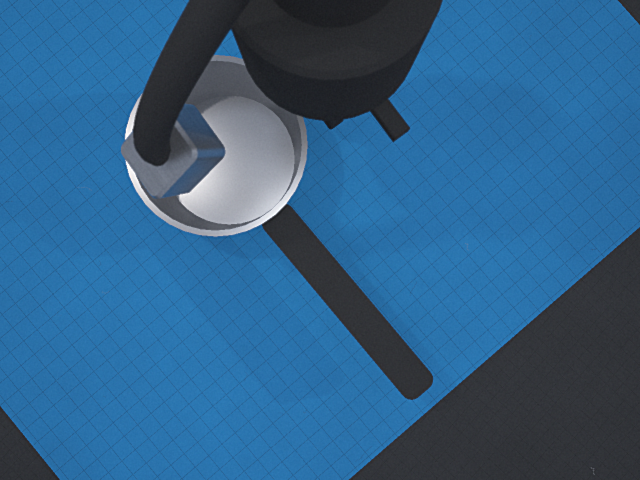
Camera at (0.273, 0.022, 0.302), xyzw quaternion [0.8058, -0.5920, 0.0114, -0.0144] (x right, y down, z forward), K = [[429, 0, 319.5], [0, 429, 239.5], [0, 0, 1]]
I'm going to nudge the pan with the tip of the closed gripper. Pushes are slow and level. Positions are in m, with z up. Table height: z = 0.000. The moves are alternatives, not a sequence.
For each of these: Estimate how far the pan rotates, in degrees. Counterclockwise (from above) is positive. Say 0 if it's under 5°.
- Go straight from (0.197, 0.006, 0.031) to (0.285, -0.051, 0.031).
30
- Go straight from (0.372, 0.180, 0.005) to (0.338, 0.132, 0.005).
0
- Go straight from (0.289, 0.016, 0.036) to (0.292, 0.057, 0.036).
-11
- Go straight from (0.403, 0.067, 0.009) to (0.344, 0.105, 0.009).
15
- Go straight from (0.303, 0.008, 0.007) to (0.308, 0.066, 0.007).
0
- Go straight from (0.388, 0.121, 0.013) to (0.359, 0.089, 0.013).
-19
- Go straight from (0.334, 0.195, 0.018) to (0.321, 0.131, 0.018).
0
